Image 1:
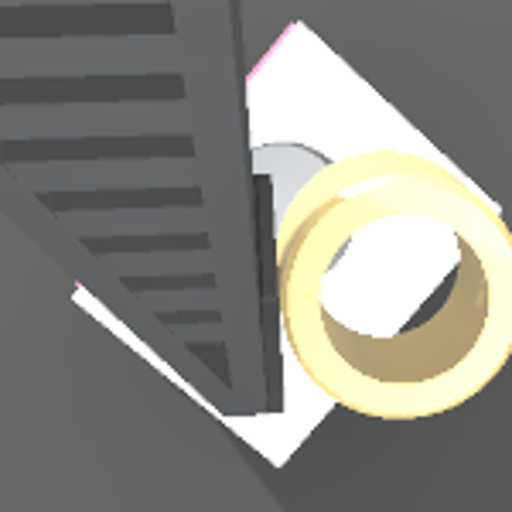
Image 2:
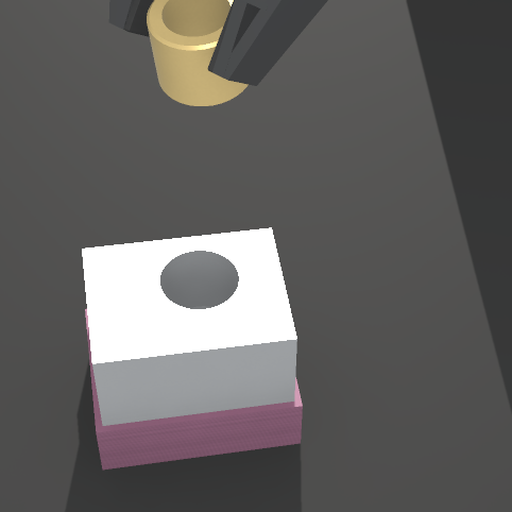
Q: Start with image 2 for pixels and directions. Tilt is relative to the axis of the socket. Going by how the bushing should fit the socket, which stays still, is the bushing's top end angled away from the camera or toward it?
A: The top end is angled 5.7 degrees toward the camera.
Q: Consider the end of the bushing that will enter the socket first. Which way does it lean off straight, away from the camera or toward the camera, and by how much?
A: Away from the camera, 5.7°
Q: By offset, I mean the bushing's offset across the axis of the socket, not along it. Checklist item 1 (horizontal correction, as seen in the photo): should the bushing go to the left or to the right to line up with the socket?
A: Left
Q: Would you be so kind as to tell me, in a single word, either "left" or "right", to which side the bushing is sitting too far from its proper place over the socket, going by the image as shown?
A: right
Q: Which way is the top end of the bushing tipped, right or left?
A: It's tipped left.
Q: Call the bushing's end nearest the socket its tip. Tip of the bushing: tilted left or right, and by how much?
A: Right by 5.0°
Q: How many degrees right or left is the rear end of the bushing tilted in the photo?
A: 5.0° left.
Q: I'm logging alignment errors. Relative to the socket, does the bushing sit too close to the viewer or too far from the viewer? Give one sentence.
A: It sits too close to the viewer.
